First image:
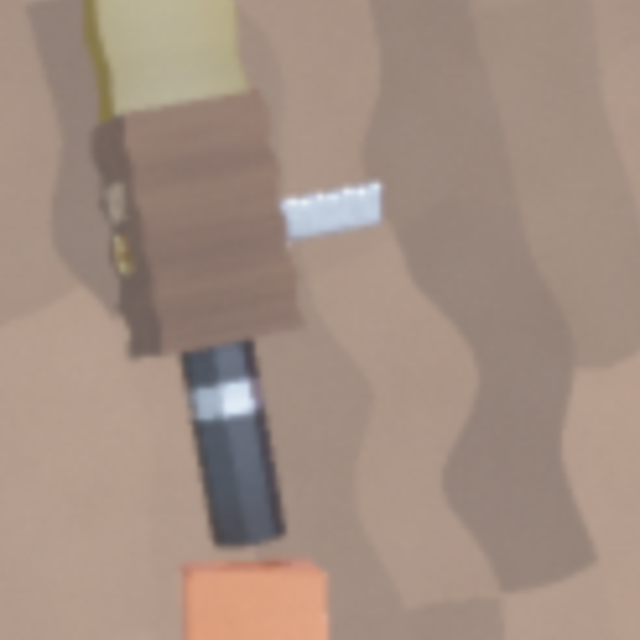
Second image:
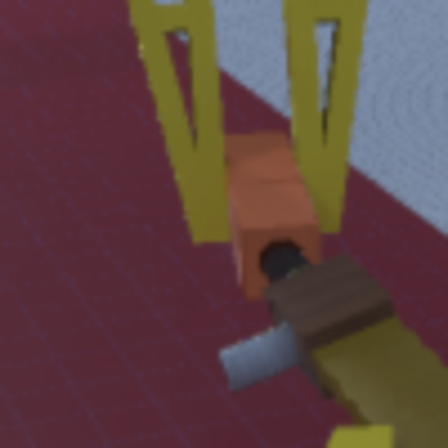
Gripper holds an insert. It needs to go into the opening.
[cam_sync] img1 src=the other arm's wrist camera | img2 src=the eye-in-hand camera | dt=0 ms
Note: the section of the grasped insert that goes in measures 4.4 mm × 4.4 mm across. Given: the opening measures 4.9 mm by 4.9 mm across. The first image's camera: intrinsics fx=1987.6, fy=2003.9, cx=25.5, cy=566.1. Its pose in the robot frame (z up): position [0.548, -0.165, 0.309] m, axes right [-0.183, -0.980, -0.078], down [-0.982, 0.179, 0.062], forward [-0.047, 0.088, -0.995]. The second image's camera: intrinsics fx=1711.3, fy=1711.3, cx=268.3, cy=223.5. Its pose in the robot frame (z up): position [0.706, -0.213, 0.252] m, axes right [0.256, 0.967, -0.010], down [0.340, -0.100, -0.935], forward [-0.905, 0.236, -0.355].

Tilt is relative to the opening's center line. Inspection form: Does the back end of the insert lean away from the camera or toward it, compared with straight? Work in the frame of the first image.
The back end leans 4° toward the camera.
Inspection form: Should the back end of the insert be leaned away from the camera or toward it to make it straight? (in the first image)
The back end should be leaned 4° away from the camera.
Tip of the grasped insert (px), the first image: (250, 541)
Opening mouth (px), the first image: (250, 565)
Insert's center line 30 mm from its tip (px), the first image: (166, 63)
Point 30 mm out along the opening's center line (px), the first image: (241, 83)
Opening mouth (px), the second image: (281, 261)
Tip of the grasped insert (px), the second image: (283, 265)
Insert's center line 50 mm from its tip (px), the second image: (444, 443)
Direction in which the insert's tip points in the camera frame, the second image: [-0.25, -0.26, 0.93]
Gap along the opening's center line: 2 mm
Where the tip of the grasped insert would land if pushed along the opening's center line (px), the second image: (281, 260)
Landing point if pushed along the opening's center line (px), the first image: (250, 565)
